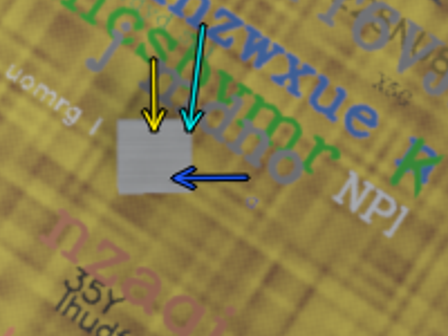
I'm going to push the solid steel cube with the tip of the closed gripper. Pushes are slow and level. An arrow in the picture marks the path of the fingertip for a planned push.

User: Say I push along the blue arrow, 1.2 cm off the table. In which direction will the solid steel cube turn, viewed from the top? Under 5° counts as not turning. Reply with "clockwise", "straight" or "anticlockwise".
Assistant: clockwise
